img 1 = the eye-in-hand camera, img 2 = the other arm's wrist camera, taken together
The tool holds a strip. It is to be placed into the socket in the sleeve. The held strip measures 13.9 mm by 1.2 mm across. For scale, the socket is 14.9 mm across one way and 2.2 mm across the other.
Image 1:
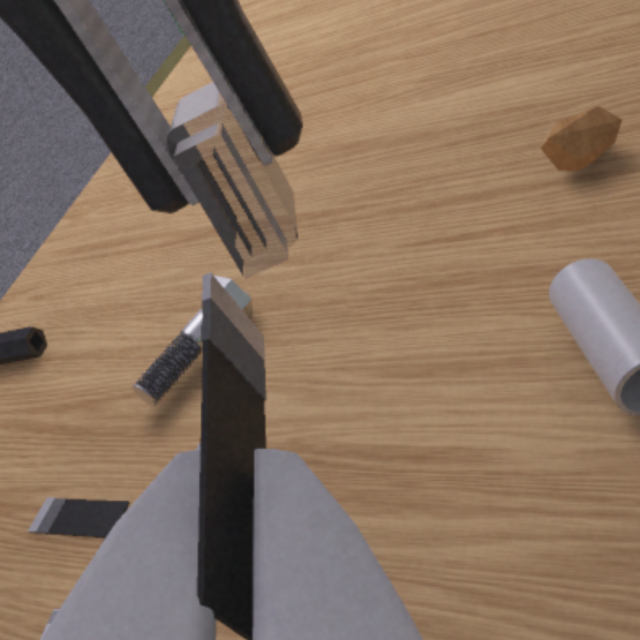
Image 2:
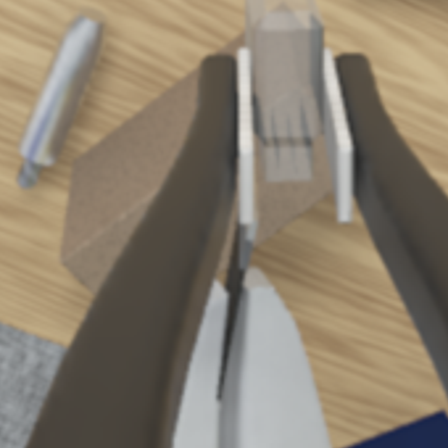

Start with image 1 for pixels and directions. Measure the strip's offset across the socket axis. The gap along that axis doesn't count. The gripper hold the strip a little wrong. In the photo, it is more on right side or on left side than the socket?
Right side
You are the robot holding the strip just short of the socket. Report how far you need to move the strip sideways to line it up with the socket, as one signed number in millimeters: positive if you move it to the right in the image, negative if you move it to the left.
-1.0 mm
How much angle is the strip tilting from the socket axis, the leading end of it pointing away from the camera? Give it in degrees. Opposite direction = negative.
-20
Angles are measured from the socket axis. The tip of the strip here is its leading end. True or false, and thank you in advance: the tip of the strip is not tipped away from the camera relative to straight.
True
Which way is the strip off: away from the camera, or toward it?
away
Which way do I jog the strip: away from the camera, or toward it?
toward
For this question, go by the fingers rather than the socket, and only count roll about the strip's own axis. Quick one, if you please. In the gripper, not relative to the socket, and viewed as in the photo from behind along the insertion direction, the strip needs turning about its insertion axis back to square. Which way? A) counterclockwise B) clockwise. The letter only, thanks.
B
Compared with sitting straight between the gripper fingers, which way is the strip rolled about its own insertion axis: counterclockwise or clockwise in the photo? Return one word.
counterclockwise
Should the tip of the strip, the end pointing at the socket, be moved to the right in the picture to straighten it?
Yes
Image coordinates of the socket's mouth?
(232, 209)
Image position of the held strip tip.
(234, 307)
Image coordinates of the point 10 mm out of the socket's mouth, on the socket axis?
(230, 241)
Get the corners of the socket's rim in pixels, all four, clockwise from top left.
(196, 164), (212, 156), (266, 252), (251, 259)
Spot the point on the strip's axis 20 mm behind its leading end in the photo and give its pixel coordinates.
(235, 446)
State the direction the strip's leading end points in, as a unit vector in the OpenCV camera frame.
[-0.03, -0.73, 0.68]
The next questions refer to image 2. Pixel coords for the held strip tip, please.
(252, 187)
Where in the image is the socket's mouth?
(283, 152)
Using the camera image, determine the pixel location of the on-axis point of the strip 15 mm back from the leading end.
(238, 258)
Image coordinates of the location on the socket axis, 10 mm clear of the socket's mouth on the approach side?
(283, 217)
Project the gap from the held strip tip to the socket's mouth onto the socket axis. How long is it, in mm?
9.0 mm
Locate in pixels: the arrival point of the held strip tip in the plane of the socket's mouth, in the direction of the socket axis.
(252, 131)
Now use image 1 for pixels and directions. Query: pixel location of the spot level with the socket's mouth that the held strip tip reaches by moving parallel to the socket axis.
(236, 274)
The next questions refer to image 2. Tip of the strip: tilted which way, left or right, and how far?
9° to the right
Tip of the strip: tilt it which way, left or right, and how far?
9° to the left
